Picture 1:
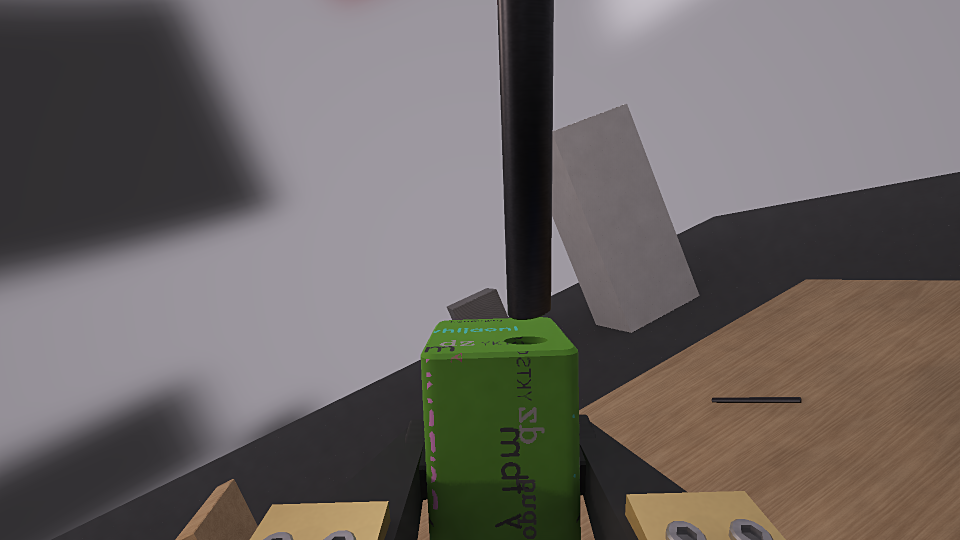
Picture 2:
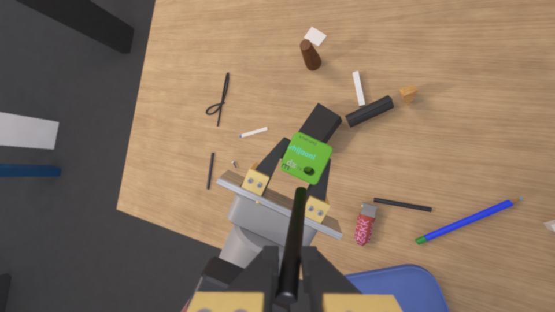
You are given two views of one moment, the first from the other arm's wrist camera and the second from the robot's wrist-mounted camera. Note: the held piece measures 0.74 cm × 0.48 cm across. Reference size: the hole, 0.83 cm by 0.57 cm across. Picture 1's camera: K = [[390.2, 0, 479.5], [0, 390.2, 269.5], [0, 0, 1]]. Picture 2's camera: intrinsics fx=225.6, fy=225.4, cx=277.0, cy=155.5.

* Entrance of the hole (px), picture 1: (525, 340)
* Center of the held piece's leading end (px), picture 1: (529, 313)
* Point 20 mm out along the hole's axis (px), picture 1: (523, 235)
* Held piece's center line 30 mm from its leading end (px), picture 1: (527, 105)
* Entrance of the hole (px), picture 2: (309, 171)
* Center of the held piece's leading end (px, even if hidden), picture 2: (301, 189)
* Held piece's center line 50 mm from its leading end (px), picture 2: (294, 239)
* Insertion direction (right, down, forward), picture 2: [0.04, -0.07, 1.00]
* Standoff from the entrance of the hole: 7.8 mm
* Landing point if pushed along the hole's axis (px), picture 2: (300, 187)
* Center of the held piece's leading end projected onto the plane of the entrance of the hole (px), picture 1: (530, 361)
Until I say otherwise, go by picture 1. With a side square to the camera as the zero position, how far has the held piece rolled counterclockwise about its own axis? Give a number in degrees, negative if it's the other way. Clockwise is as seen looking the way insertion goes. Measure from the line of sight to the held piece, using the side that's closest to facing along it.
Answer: 32
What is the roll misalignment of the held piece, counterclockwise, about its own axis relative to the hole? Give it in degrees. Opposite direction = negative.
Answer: 25
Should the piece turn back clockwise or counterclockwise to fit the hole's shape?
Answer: clockwise
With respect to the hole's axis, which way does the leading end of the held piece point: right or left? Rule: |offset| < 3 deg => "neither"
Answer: neither
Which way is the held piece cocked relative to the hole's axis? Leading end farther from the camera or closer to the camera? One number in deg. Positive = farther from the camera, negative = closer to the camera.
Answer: 15
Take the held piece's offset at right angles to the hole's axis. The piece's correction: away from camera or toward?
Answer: Away from the camera.
